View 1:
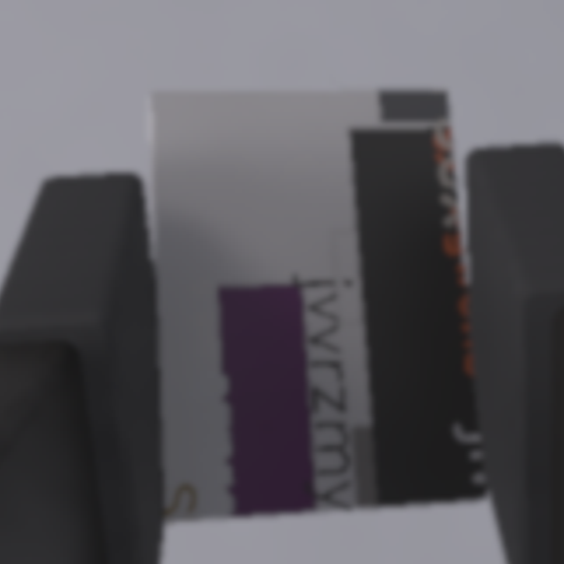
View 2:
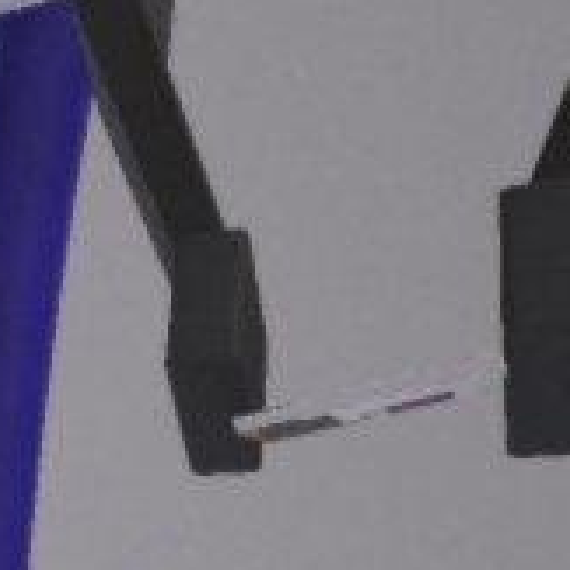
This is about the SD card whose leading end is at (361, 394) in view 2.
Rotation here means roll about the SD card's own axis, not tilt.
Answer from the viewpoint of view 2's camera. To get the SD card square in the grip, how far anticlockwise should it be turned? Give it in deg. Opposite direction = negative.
-12
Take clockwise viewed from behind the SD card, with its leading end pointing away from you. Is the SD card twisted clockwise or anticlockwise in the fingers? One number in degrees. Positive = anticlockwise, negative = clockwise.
-12
